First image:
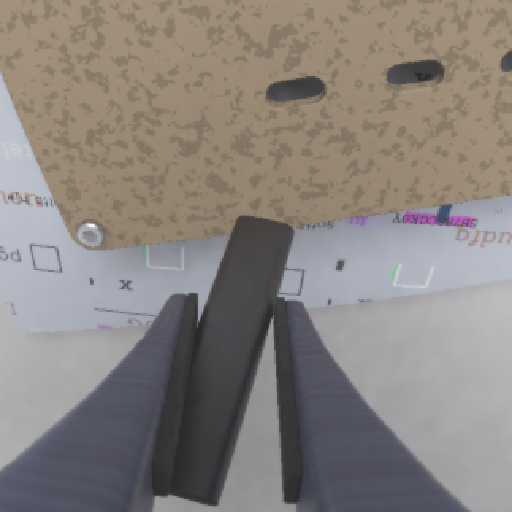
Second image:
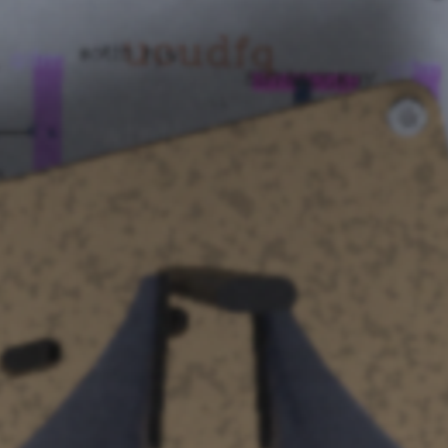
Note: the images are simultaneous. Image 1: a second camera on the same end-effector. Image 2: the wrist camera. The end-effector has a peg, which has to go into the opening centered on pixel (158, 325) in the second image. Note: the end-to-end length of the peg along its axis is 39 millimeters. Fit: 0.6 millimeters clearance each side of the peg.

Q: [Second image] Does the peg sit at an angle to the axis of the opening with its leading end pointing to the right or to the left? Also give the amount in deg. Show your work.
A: Leading end at x=184, y=279
30 mm back along its center line: x=236, y=290
If it were straight, that would be at x=182, y=340
The difference has a component of 54.0 px to the right
At about 9.06 px/mm, that's 54.0 / 9.06 = 6.0 mm
Its tail end leans asin(6.0 / 30) = 12° that way, so its leading end points to the left
Answer: Left, 12 deg
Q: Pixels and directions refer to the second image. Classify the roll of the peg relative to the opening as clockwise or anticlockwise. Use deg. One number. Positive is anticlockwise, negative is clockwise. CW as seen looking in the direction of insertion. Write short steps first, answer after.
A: Across its leading end, its midline runs from x=183, y=265 to x=184, y=293
Matched to the opening, that would run from x=180, y=266 to x=187, y=292
So it's rolled about 14° clockwise
Answer: -14
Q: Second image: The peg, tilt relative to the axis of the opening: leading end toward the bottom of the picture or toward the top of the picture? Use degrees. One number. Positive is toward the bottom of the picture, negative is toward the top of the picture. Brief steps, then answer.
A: Leading end at x=184, y=279
30 mm back along its center line: x=236, y=290
If it were straight, that would be at x=182, y=340
The difference has a component of 47.4 px toward the top of the picture
At about 8.92 px/mm, that's 47.4 / 8.92 = 5.3 mm
Its tail end leans asin(5.3 / 30) = 10° that way, so its leading end points toward the bottom of the picture
Answer: 10
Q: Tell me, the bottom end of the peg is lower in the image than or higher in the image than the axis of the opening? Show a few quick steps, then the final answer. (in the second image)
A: Leading end at x=184, y=279, opening at x=158, y=325
Gap along the axis ≈ 20.8 mm
Pushed straight in, it lands at x=184, y=248
Its miss has a component of 76.6 px toward the top of the picture
Scale that way ≈ 6.49 px/mm
Offset = 76.6 / 6.49 = 11.8 mm
Answer: Higher
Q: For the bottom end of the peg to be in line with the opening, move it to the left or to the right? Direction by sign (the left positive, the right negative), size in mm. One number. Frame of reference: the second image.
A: 4.0
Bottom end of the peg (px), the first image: x=265, y=227
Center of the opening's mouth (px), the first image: x=296, y=93
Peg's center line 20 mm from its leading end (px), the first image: x=227, y=345
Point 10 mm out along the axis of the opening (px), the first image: x=298, y=121
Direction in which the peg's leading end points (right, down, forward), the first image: [0.25, -0.68, 0.69]
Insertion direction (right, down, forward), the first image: [0.05, -0.56, 0.82]
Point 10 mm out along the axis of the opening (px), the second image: x=156, y=343
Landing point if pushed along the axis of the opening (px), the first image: x=266, y=153
